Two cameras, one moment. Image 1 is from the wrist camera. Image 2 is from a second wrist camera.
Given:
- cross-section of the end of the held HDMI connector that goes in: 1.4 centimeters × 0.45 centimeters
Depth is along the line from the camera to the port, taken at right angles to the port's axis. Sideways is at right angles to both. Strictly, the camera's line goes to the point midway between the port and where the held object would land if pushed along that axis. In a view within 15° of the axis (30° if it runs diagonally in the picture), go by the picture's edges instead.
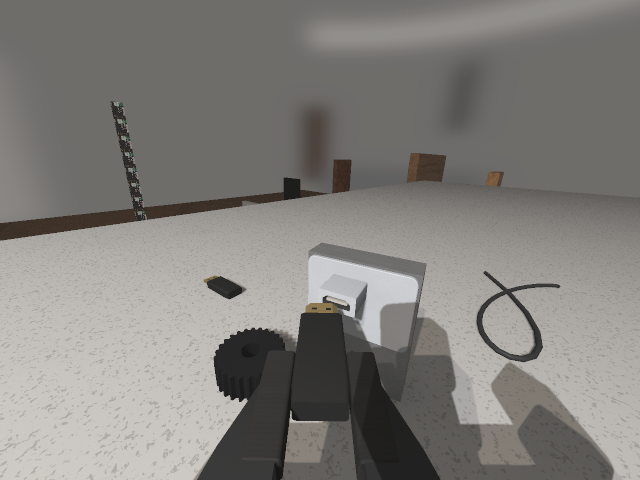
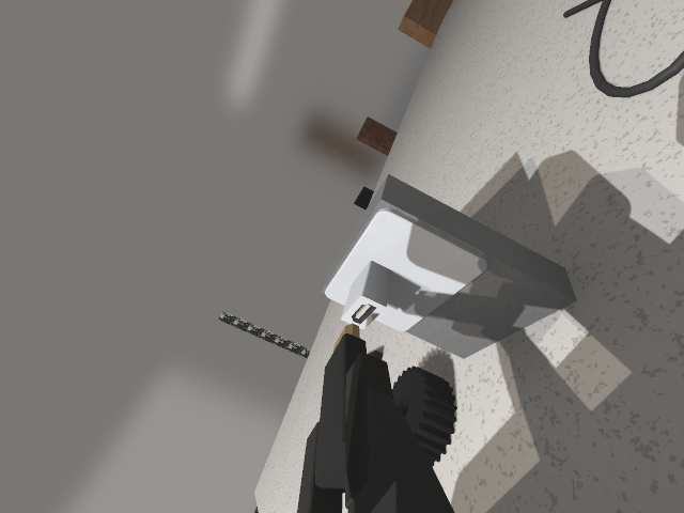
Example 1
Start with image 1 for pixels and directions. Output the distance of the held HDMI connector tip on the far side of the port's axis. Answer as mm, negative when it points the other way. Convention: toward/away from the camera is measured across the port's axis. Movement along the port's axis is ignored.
-1.6
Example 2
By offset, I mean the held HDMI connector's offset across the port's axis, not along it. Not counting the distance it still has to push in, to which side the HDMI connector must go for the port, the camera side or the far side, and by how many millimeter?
To the far side, 1.6 mm.
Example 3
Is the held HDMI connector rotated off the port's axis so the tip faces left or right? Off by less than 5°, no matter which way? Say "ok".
left
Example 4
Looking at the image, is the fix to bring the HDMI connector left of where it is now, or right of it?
The fix is to bring it right.
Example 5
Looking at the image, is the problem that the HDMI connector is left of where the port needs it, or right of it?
It's left of it.
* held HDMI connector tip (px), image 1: (321, 306)
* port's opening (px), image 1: (335, 302)
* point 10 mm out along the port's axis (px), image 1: (327, 313)
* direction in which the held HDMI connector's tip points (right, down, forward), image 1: [0.01, -0.36, 0.93]
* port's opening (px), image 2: (362, 313)
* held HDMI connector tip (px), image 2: (345, 338)
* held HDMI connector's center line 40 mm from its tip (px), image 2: (343, 440)
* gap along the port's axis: 11.3 mm
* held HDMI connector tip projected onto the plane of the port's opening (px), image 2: (352, 312)
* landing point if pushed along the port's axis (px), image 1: (331, 295)
